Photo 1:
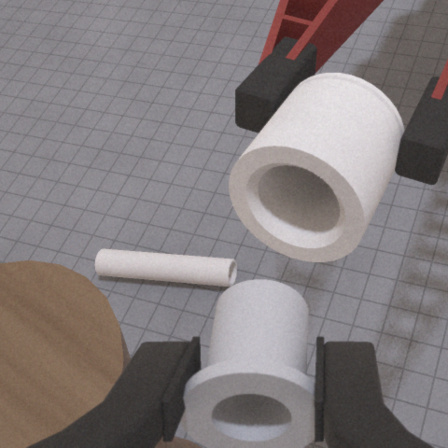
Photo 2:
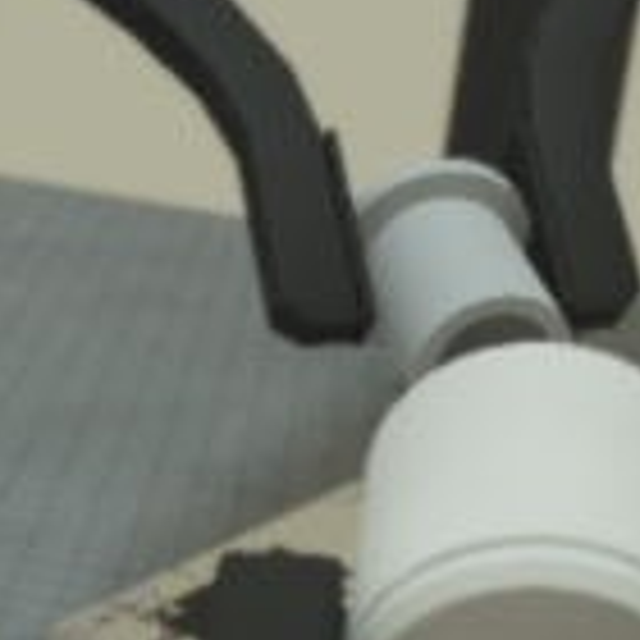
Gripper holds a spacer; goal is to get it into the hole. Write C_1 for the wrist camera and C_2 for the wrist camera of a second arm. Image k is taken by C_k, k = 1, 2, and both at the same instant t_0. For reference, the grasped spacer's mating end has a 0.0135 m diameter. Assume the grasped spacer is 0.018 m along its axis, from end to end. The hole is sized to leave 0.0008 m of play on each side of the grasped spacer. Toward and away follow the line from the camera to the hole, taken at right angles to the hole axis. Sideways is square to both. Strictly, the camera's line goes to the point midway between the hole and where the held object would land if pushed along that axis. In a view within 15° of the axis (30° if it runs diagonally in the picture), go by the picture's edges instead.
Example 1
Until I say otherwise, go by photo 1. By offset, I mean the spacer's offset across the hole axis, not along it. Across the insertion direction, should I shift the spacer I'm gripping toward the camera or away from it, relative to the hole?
I should shift it toward the camera.
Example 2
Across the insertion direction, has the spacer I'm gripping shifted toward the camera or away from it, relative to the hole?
It has shifted away from the camera.
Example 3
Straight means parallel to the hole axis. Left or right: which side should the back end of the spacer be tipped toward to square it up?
Left
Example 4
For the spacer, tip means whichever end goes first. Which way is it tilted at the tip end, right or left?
left
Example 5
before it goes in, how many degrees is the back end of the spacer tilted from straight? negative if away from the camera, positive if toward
+10°
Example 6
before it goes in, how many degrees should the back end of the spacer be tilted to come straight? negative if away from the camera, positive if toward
-10°
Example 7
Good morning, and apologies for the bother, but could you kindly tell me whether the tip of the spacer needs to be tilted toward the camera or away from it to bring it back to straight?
Toward
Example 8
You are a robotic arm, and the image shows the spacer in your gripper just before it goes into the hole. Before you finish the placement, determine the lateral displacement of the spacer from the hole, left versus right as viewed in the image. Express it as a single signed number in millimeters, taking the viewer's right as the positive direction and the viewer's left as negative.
+4.1 mm
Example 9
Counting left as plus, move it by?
4.1 mm
